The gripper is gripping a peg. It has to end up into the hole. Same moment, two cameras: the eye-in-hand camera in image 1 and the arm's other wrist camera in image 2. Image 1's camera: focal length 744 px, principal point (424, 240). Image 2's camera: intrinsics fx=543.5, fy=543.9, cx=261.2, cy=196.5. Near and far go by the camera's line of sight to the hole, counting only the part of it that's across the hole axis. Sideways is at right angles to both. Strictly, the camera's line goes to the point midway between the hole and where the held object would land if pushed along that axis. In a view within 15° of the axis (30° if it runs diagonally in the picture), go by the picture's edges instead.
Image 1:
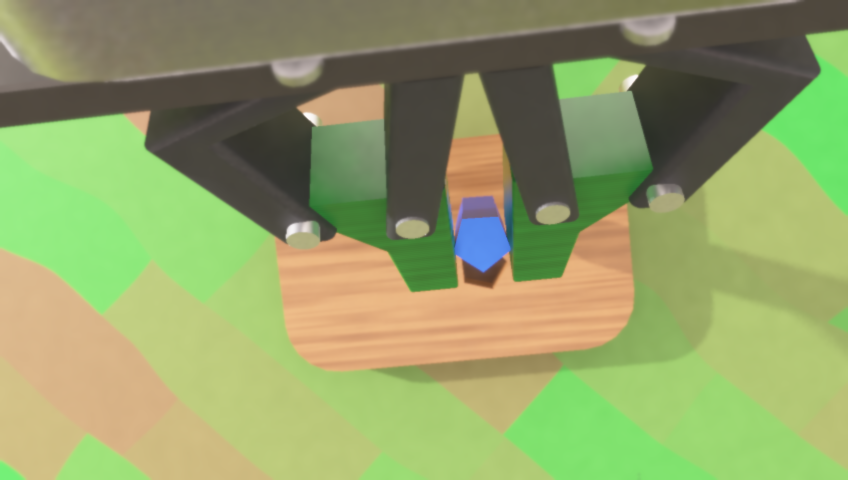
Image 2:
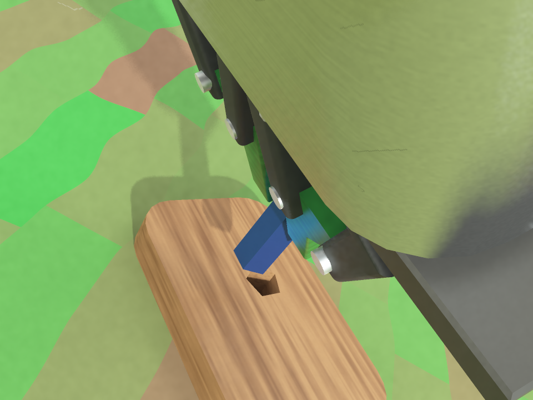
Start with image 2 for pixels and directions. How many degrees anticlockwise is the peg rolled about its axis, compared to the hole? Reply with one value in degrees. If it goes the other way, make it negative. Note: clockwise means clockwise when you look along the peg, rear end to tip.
-20
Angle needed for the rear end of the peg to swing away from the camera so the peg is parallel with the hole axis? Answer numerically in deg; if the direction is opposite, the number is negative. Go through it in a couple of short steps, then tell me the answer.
Tip at (250, 259)
10 mm back along its center line: (271, 233)
If it were straight, that would be at (268, 233)
The difference has a component of 1.8 px further from the camera
At about 2.56 px/mm, that's 1.8 / 2.56 = 0.7 mm
Its rear end leans asin(0.7 / 10) = 4° that way, so its tip points nearer to the camera
Answer: -4
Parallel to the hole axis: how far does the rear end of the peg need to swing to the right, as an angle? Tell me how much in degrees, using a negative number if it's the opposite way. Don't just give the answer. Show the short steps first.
Tip at (250, 259)
10 mm back along its center line: (271, 233)
If it were straight, that would be at (268, 233)
The difference has a component of 2.4 px to the right
At about 4.2 px/mm, that's 2.4 / 4.2 = 0.6 mm
Its rear end leans asin(0.6 / 10) = 3° that way, so its tip points to the left
Answer: -3
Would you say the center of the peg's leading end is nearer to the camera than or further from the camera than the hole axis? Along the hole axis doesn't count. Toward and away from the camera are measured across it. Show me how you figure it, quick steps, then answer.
Tip at (250, 259), hole at (263, 281)
Gap along the axis ≈ 11.6 mm
Pushed straight in, it lands at (230, 286)
Its miss has a component of 24.5 px nearer to the camera
Scale that way ≈ 2.59 px/mm
Offset = 24.5 / 2.59 = 9.5 mm
Answer: Nearer
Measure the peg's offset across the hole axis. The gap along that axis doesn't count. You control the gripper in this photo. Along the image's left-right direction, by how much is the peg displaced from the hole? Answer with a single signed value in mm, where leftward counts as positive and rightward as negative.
+6.2 mm
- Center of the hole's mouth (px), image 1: (483, 266)
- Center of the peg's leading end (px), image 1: (478, 216)
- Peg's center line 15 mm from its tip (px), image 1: (480, 229)
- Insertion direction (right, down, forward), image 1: [0.06, -0.09, 0.99]
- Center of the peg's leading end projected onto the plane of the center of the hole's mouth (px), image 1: (477, 213)
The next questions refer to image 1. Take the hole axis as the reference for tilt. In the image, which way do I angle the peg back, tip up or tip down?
Tip down
